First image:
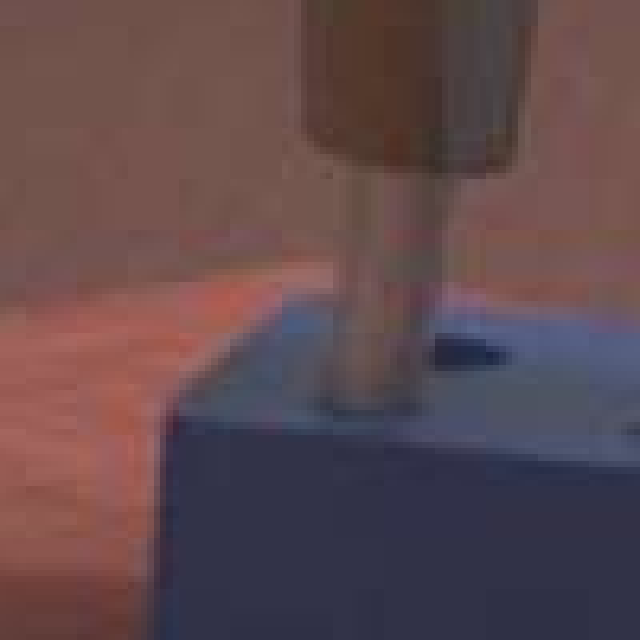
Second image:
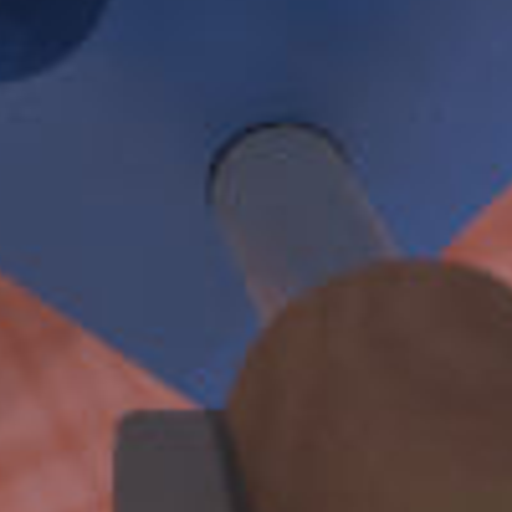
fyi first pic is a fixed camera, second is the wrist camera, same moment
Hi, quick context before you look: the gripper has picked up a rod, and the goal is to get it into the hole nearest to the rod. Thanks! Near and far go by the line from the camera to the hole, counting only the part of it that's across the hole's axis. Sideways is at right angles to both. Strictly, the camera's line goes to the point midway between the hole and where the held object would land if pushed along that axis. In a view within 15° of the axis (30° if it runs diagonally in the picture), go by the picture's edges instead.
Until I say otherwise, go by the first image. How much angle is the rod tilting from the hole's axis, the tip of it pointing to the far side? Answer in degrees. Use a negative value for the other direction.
3
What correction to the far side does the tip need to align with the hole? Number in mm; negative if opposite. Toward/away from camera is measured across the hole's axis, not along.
0.0
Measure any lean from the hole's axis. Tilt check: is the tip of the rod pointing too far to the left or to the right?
left
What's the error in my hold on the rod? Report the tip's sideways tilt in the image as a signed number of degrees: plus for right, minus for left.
-3°
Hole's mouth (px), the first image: (372, 404)
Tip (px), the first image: (372, 399)
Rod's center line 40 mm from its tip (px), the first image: (427, 22)
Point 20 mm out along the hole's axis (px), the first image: (389, 213)
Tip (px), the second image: (279, 187)
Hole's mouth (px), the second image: (278, 183)
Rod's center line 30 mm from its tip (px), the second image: (411, 442)
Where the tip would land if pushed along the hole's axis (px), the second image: (277, 184)
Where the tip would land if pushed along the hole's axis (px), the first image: (372, 404)
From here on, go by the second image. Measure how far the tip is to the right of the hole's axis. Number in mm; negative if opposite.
-0.1
